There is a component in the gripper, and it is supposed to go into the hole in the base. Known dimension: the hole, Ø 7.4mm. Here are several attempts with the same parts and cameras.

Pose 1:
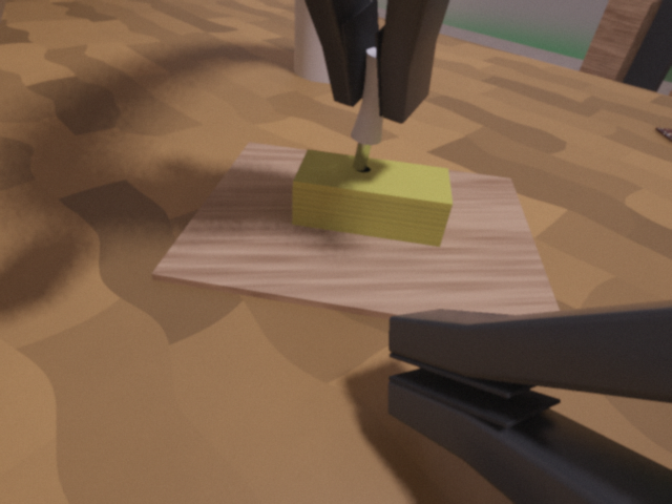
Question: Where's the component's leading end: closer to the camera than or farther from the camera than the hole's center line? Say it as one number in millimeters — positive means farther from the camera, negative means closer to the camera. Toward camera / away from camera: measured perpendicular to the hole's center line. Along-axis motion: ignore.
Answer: 0
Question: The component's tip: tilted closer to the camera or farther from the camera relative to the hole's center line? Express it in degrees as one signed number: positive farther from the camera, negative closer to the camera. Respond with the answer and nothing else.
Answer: 3.2
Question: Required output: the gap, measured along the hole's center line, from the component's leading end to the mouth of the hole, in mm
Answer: 1 mm

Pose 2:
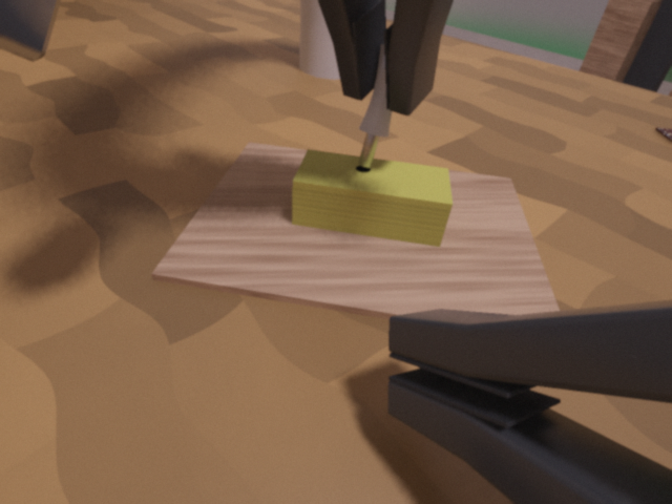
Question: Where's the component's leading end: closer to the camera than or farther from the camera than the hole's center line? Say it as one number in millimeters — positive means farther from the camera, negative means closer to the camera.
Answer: 1
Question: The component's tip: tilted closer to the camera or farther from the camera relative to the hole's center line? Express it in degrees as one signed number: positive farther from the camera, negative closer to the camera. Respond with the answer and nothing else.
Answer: -14.3
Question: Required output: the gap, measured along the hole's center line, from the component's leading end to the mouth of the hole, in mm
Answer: 1 mm

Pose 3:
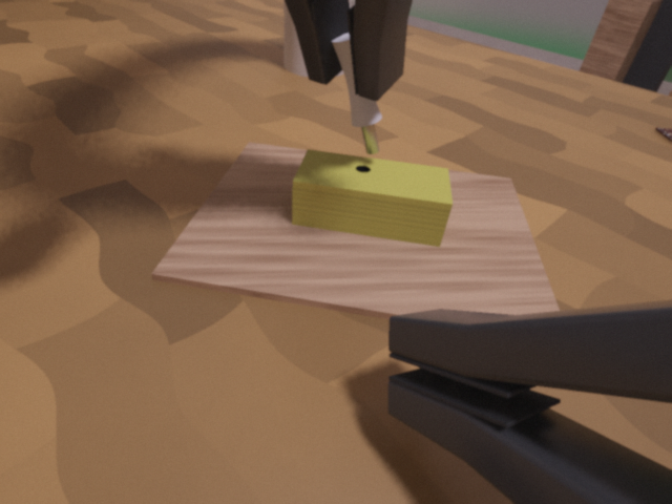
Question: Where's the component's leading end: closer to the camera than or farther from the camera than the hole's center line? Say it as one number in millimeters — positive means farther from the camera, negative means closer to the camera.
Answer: 7
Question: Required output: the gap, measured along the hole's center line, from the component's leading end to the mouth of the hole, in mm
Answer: 6 mm

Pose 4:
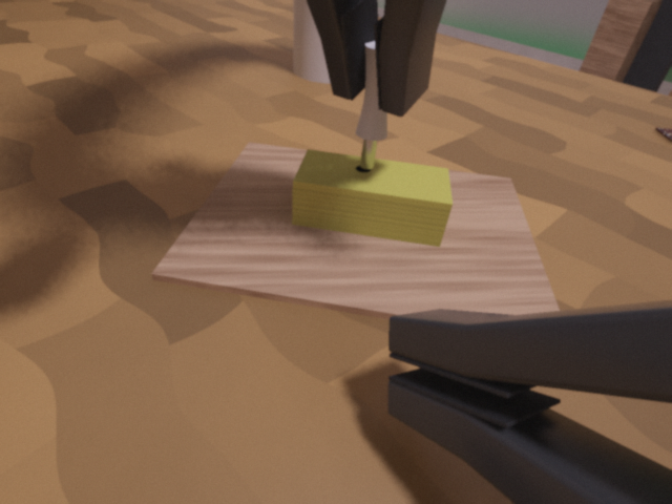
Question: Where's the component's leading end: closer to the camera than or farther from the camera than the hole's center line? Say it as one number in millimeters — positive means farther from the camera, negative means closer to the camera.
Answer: -4
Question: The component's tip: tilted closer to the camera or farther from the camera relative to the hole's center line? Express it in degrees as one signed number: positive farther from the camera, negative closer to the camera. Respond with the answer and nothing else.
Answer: 0.0
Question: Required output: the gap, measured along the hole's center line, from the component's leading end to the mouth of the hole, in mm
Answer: 4 mm
